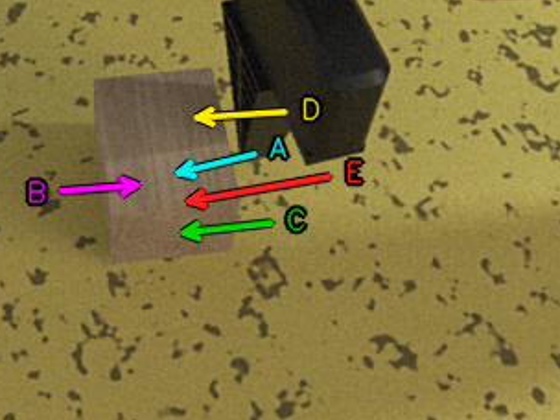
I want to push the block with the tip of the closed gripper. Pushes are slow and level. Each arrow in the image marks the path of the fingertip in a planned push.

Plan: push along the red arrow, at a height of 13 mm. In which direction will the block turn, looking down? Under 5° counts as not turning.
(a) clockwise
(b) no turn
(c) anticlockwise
a
